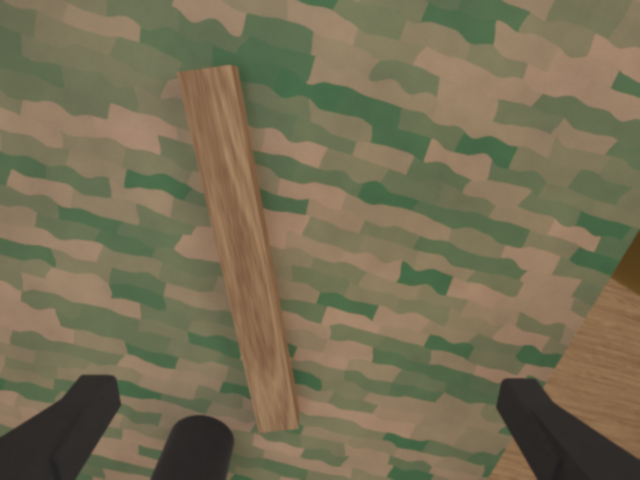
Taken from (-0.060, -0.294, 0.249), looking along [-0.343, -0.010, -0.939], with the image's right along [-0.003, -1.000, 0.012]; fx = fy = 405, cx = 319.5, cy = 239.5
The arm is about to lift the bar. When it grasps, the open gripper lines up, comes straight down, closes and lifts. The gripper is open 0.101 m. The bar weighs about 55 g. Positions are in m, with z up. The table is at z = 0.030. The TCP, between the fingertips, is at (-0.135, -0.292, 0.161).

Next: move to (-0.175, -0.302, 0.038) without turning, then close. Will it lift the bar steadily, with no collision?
No.

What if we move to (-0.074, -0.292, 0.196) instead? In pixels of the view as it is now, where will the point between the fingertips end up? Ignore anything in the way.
(302, 200)

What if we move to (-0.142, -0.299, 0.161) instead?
(336, 413)

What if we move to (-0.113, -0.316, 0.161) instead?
(405, 320)

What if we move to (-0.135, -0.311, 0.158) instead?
(378, 382)

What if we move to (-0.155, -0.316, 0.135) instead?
(382, 386)

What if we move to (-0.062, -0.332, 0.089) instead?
(416, 96)
